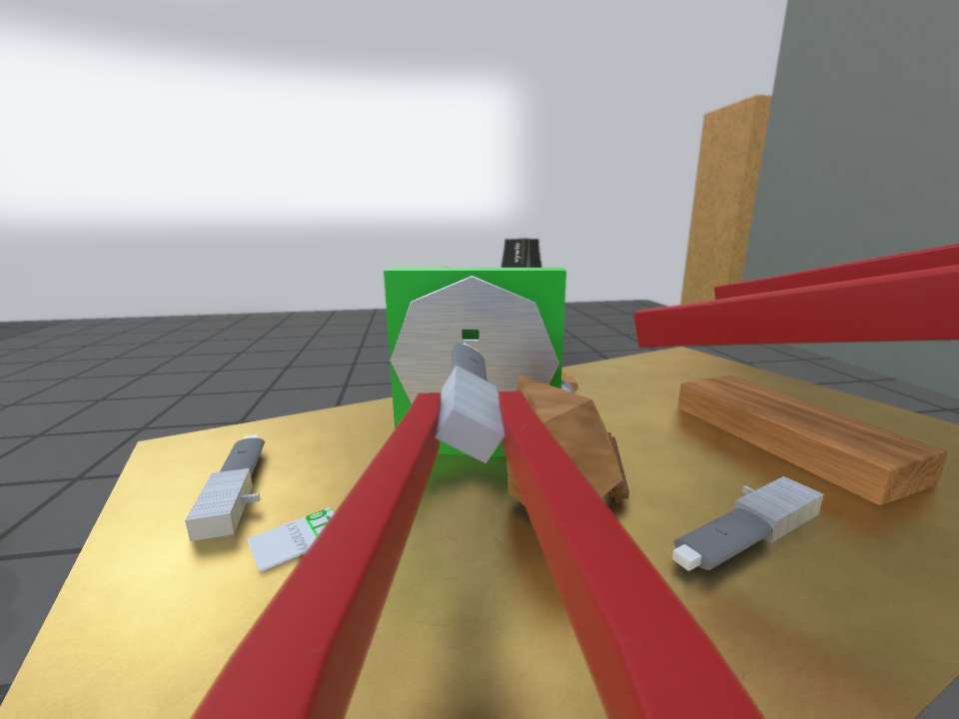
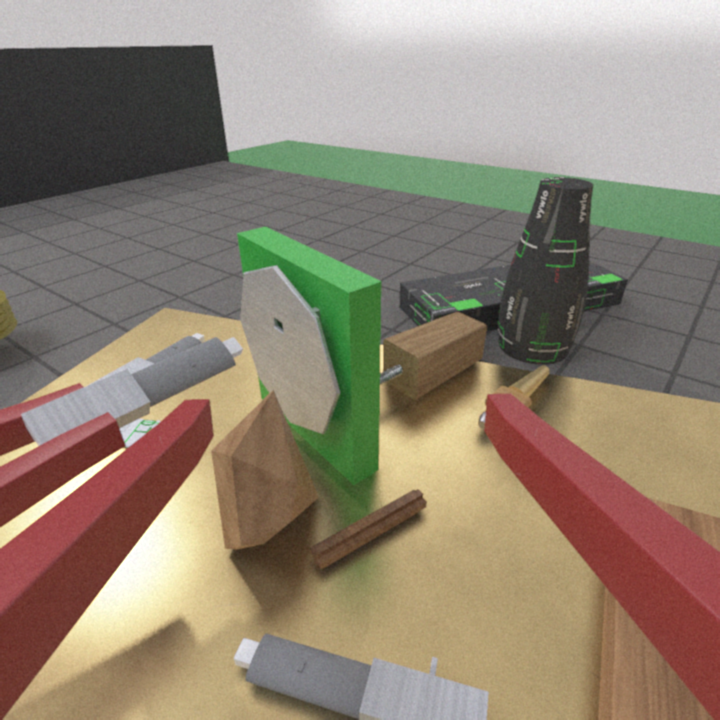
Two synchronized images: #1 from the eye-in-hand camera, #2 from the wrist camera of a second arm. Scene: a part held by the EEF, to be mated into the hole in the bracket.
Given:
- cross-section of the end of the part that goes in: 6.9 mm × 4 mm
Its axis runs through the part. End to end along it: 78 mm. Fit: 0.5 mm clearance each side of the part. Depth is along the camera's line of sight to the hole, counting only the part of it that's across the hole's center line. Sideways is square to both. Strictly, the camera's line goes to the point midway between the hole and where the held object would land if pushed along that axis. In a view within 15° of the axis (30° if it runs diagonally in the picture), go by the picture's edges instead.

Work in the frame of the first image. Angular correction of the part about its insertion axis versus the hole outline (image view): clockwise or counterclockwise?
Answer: counterclockwise
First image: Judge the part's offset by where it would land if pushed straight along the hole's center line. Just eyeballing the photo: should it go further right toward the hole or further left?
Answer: It should go further left.
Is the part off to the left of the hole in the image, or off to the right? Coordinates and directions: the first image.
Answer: It's off to the right.
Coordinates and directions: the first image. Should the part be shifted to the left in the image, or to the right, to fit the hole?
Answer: It should be shifted to the left.
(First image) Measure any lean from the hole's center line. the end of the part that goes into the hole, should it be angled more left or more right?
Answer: right
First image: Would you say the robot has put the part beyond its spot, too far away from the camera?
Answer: Yes
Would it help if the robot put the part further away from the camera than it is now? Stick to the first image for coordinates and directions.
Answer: No
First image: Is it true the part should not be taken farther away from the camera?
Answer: Yes
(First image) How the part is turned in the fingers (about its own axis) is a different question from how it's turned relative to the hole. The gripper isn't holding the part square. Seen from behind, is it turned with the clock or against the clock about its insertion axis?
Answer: It's turned with the clock.
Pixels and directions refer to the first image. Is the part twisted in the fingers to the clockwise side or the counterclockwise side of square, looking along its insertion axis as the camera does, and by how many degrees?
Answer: the clockwise side, 31 degrees
